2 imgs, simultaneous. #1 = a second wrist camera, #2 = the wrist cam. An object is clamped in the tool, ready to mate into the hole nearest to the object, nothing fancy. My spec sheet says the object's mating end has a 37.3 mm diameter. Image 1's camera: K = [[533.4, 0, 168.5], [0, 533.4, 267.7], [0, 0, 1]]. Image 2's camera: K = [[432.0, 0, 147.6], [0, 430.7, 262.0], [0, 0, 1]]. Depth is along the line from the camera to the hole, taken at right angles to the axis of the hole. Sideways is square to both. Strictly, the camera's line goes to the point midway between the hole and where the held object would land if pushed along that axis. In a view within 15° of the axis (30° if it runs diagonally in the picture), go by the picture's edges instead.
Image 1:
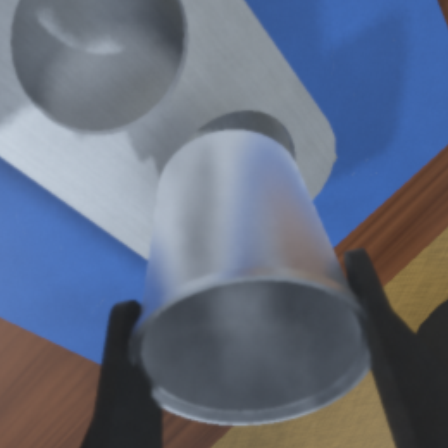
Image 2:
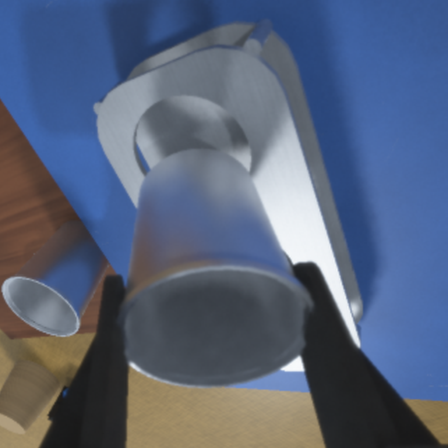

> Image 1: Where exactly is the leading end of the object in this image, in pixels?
(228, 193)
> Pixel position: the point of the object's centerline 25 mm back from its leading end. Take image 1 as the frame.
(237, 258)
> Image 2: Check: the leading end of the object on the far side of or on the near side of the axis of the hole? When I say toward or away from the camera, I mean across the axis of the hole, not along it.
far side
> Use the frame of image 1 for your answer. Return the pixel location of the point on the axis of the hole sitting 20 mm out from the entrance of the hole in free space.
(265, 213)
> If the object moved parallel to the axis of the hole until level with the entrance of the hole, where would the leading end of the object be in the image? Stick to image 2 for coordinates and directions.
(208, 176)
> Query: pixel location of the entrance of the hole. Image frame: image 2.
(189, 155)
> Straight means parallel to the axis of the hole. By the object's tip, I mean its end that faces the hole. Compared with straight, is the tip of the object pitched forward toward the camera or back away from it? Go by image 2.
The tip is pitched back away from the camera.
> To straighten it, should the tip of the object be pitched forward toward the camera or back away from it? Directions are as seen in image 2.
The tip should be pitched forward toward the camera.
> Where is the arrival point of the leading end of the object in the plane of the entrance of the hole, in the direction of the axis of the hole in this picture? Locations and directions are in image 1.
(207, 169)
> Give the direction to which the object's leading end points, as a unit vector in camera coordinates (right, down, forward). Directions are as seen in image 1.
[0.00, -0.70, 0.72]
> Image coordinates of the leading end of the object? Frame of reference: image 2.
(196, 200)
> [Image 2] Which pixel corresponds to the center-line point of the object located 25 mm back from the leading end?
(202, 252)
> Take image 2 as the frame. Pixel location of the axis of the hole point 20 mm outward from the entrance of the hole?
(170, 188)
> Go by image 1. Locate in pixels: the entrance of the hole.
(232, 179)
